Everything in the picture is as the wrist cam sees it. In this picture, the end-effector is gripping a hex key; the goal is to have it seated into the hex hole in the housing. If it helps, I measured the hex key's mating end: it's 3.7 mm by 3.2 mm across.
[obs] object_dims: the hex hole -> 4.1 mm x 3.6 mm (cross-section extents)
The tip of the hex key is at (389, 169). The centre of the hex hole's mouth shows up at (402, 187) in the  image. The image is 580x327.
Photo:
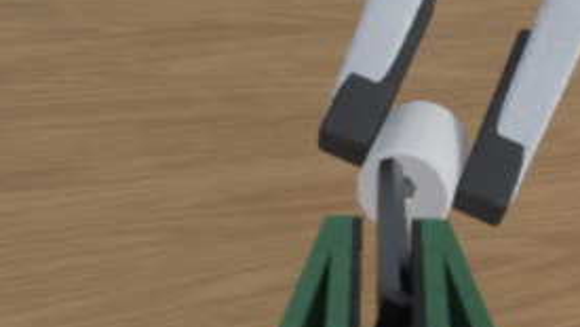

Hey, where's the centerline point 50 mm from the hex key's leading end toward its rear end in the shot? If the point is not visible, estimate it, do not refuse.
(394, 305)

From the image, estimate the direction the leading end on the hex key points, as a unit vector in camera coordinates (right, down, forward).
[0.03, -0.04, 1.00]

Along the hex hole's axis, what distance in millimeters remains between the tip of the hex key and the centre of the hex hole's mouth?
6 mm

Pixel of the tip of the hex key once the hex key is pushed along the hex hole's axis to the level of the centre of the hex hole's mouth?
(398, 148)

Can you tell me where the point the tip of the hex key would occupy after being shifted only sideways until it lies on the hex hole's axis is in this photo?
(394, 209)

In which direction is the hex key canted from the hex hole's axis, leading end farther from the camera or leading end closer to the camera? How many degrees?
Farther, 17°

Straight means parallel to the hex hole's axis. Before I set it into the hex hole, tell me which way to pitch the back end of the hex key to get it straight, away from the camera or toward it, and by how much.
Away from the camera by 17°

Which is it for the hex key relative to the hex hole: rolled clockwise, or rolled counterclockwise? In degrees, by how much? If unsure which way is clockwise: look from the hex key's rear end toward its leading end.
Counterclockwise, 3°

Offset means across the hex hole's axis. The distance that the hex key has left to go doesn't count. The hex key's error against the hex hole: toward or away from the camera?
Toward

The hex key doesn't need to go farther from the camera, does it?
Yes, it does.

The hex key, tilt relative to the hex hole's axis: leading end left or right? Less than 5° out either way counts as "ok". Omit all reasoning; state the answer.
Left
